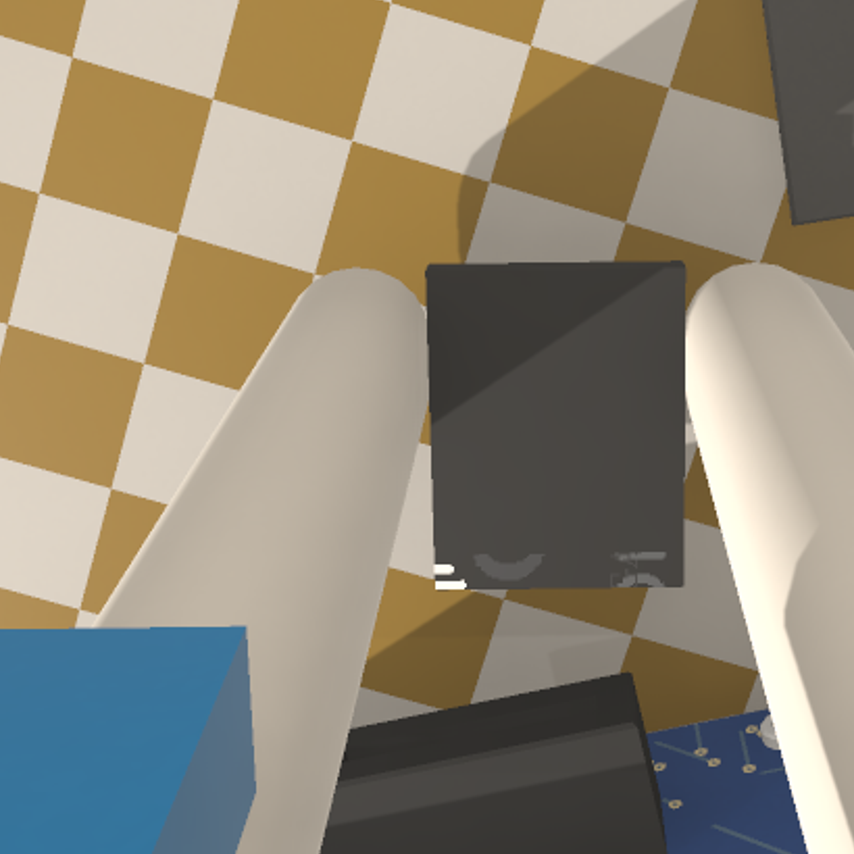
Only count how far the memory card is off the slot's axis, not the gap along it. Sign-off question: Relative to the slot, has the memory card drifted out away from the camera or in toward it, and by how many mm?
Out away from the camera, 5.7 mm

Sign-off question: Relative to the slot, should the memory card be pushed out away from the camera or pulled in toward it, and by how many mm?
In toward the camera, 5.7 mm

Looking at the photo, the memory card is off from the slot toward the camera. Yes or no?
No

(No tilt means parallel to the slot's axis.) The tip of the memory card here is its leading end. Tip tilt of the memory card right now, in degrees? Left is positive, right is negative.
+12°

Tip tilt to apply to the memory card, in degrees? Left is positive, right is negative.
-12°

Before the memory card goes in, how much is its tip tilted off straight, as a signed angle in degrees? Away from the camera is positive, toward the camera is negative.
+2°

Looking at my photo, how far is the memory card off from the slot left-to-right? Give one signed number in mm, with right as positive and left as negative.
+11.6 mm

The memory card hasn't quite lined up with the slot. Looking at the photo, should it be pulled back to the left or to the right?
It should be pulled back to the left.

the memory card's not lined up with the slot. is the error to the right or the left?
to the right
